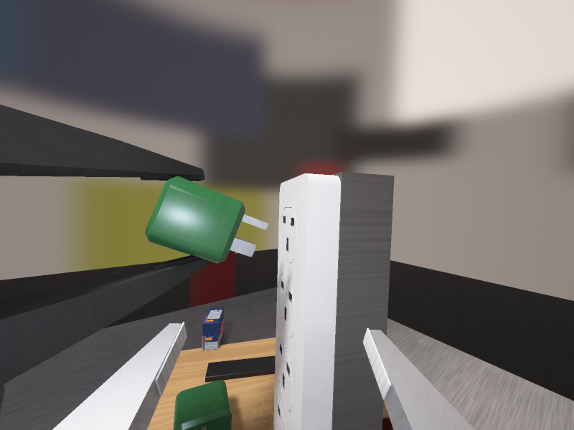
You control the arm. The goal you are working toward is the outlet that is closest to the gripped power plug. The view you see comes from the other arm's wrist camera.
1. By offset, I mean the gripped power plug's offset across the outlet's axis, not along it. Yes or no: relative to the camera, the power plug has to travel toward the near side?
No

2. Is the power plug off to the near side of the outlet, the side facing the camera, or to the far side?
near

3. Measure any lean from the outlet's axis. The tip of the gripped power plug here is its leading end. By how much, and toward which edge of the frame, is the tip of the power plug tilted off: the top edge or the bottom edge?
20.1° toward the bottom edge

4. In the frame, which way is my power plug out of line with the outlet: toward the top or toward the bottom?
bottom

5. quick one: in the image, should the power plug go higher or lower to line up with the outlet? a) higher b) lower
a

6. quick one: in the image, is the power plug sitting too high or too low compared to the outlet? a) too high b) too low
b

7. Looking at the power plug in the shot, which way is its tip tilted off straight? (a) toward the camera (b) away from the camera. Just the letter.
b
